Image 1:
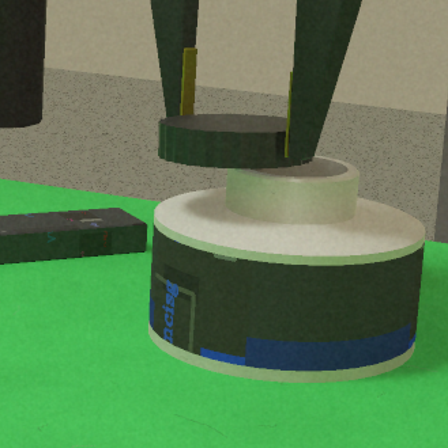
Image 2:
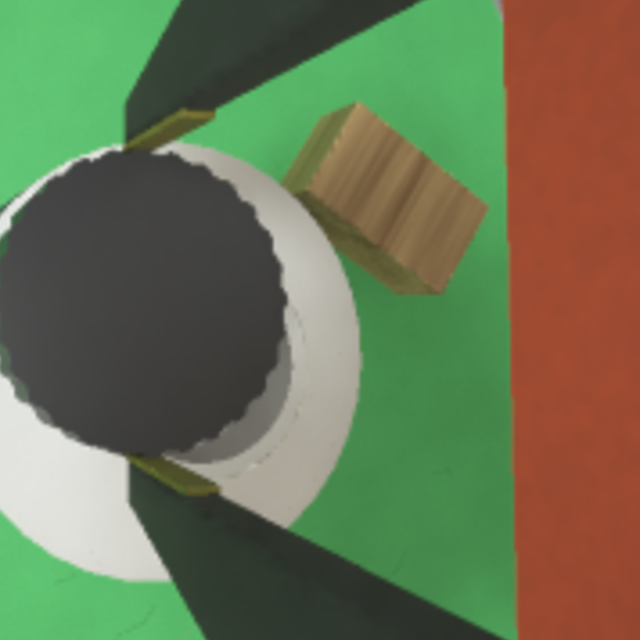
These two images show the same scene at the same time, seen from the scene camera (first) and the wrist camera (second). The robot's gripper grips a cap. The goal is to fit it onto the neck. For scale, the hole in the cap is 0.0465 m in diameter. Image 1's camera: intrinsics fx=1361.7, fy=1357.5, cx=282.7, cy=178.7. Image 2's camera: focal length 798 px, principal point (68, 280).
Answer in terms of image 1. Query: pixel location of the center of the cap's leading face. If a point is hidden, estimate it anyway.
(235, 157)
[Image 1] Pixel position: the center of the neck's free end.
(293, 165)
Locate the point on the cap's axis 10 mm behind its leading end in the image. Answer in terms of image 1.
(236, 128)
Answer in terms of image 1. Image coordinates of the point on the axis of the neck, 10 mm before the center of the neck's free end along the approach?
(296, 136)
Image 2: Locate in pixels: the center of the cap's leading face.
(125, 304)
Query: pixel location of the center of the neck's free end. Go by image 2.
(204, 365)
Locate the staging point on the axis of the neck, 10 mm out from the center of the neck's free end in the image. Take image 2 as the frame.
(227, 370)
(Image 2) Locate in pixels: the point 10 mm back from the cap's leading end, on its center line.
(144, 300)
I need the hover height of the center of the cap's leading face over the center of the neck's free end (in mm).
2.0 mm
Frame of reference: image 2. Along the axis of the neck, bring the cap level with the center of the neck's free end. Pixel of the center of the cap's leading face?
(122, 304)
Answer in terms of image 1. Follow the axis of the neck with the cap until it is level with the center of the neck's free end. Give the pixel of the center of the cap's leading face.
(235, 162)
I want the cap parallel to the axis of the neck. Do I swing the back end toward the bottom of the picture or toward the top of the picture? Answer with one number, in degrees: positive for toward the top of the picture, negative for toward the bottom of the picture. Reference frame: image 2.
-4
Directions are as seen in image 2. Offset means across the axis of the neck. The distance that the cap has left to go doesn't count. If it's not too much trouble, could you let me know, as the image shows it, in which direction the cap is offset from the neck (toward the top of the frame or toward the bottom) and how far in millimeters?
Toward the top of the frame, 9.8 mm
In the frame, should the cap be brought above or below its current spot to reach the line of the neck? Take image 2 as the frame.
Below
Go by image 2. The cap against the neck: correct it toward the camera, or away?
away
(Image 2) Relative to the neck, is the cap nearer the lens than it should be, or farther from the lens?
Nearer
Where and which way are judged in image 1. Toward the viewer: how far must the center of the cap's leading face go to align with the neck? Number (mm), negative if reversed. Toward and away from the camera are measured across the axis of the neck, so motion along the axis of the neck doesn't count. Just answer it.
-2.7
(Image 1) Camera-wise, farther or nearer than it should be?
Nearer
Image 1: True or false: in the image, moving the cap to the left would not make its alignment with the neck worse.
False
